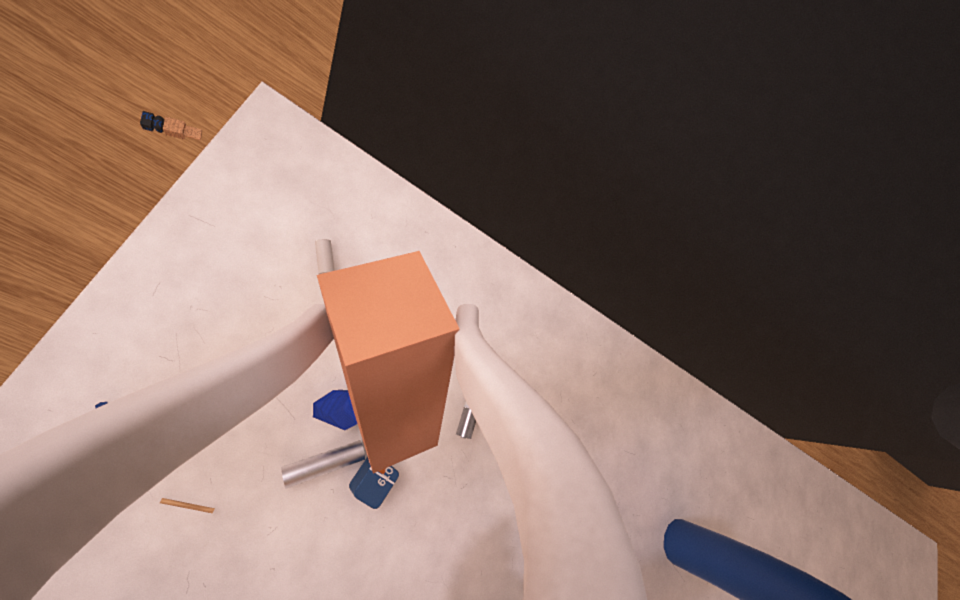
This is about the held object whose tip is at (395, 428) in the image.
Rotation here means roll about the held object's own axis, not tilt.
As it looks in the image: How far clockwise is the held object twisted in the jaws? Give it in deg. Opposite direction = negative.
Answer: -26

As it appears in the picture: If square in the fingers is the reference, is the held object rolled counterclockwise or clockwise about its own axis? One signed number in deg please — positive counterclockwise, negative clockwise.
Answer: 26

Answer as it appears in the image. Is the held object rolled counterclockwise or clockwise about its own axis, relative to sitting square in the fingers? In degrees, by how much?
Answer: Counterclockwise, 26 degrees
